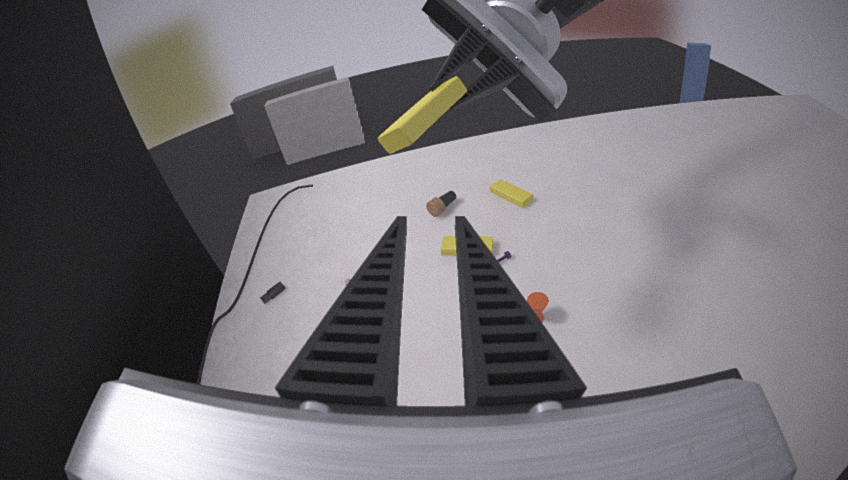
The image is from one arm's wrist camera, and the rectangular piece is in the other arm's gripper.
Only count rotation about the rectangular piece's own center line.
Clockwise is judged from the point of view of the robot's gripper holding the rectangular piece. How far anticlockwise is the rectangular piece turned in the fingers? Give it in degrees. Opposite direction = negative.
15.5
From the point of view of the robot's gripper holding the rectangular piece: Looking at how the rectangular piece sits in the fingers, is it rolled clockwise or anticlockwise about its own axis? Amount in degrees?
Anticlockwise, 15.5°
